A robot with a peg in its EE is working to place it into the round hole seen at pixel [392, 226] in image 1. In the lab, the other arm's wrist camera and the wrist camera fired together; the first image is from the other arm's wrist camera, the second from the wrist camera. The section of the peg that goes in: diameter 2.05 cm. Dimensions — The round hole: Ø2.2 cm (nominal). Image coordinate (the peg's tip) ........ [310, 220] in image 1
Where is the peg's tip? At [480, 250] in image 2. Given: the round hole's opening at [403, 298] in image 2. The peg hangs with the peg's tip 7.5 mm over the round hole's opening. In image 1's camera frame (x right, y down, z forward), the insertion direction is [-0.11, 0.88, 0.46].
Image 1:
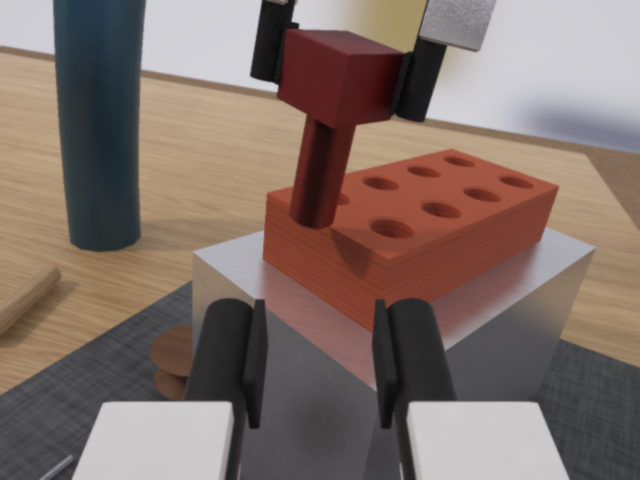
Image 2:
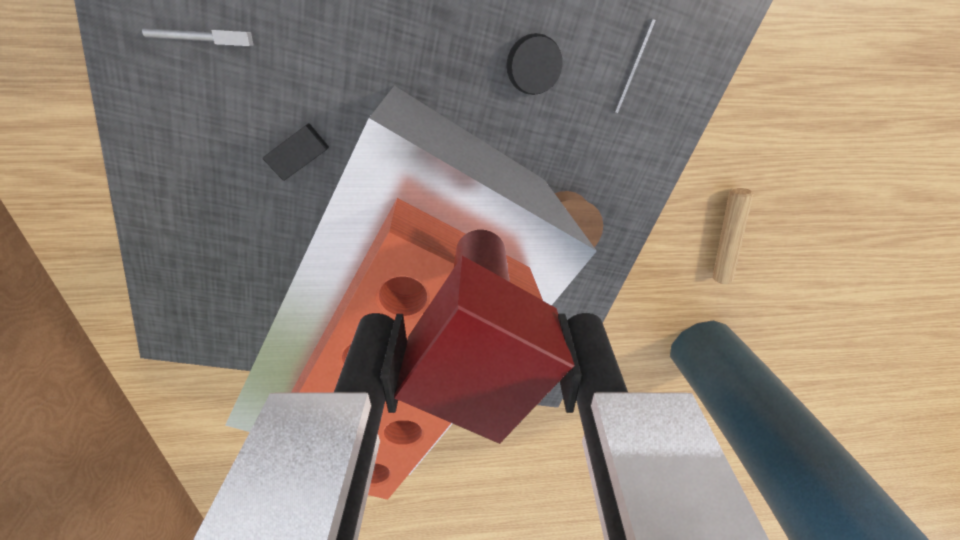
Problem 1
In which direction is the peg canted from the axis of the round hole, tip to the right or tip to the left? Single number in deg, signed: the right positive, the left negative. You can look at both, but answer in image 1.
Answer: -5
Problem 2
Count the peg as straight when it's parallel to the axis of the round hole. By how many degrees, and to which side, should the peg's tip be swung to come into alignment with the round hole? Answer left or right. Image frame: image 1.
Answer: 5 degrees, right
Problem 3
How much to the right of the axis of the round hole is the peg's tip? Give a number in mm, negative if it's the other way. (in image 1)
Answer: -38.1
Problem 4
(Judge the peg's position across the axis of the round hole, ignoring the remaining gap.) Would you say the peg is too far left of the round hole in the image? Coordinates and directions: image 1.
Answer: Yes
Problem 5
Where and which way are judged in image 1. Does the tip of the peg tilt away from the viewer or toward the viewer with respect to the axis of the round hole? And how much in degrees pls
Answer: 4° away
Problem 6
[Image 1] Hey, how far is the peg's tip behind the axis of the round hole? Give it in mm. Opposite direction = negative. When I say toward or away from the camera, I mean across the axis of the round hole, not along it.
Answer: -22.7
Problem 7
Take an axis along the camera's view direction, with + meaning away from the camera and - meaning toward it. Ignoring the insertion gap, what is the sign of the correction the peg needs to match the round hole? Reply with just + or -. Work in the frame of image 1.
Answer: +
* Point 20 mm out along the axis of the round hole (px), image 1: [399, 188]
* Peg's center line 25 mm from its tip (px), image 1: [321, 169]
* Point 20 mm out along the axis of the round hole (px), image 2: [399, 325]
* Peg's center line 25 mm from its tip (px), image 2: [480, 279]
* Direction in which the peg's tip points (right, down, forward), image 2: [0.00, -0.46, 0.89]
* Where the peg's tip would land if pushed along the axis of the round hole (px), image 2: [478, 242]
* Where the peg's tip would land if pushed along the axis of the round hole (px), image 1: [308, 235]
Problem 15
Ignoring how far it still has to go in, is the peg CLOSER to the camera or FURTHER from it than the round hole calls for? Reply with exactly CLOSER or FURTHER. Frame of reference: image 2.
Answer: CLOSER
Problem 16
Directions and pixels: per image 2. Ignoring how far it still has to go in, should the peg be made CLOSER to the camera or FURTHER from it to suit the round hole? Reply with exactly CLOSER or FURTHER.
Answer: FURTHER
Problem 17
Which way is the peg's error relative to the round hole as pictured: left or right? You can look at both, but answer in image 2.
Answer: Right
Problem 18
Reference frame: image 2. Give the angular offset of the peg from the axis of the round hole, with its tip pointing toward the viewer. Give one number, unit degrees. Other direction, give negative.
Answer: -3
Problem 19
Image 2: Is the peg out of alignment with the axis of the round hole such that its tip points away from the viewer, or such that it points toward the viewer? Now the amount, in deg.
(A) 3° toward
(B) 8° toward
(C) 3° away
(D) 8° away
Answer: C
